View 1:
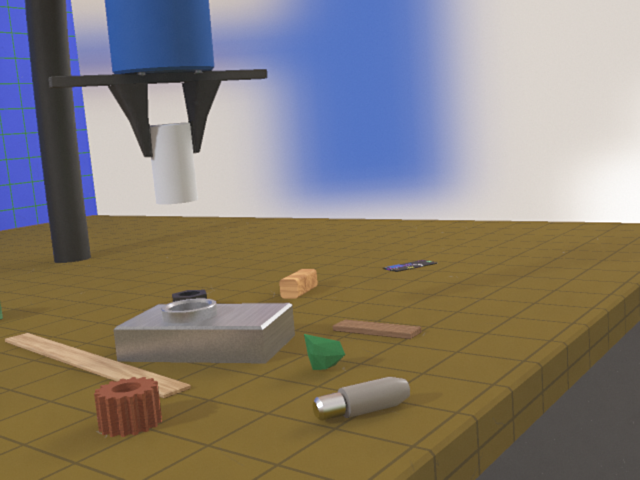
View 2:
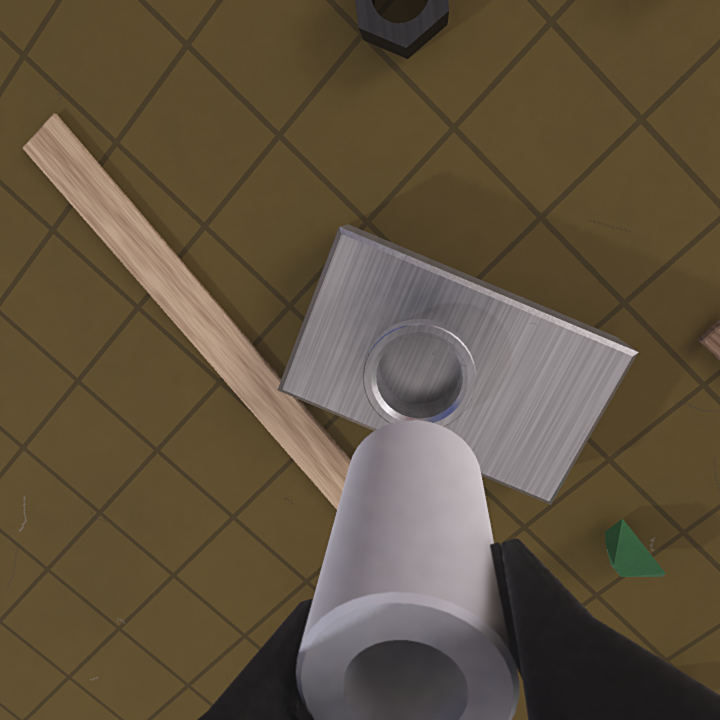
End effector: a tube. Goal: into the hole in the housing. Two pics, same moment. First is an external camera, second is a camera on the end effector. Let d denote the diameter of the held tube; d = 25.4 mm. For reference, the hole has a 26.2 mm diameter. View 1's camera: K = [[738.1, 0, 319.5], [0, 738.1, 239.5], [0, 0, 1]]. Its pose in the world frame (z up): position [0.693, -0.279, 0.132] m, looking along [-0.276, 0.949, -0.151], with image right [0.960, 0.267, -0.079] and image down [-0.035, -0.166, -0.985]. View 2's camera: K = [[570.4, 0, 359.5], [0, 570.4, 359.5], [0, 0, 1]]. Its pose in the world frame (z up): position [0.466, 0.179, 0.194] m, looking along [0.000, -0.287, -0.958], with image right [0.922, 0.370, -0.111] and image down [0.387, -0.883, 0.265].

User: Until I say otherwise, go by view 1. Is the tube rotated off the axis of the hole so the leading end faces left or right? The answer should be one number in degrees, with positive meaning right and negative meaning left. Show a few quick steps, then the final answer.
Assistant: Leading end at (177, 201)
30 mm back along its center line: (171, 152)
If it were straight, that would be at (171, 152)
The difference has a component of 0.2 px left
At about 1.68 px/mm, that's 0.2 / 1.68 = 0.1 mm
Its back end leans asin(0.1 / 30) = 0° that way
Answer: 0

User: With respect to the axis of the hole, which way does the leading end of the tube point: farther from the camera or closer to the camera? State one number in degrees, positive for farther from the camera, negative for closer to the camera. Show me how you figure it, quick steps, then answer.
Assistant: If it were straight, the tube would be seen about 85° from end-on
It's seen about 83° from end-on
Its back end leans 85 - 83 = 2° closer to the camera, so its leading end points farther from the camera
Answer: +2

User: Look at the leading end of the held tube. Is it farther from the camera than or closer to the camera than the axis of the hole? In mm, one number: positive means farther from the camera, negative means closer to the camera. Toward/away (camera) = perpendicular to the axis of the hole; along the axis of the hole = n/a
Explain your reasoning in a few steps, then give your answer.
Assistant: View 1: leading end at (177, 201), hole at (188, 305)
View 2: leading end at (414, 481), hole at (419, 379)
Let g be the gap along the axis, d the offset away from view 1's camera, and s the offset to the right in view 1
s ≈ -0.2 mm
In view 1 it looks 63.9 mm out along the axis: 0.98 g + 0.22 d = 63.9
In view 2 it looks 19.5 mm out along the axis: 0.3 g - 0.95 d - 0.09 s = 19.5
Solving: g = 65.2 mm, d = 0.1 mm
Answer: +0.1
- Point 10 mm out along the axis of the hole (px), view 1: (187, 289)
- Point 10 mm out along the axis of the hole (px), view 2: (418, 389)
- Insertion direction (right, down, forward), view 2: [0.11, -0.27, 0.96]
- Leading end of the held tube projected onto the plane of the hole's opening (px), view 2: (418, 379)
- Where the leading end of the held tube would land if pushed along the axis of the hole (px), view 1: (188, 305)

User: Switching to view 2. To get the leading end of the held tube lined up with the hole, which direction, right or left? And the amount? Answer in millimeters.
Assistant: 0.2 mm right

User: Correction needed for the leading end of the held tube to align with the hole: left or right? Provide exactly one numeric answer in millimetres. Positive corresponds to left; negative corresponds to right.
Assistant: -0.2
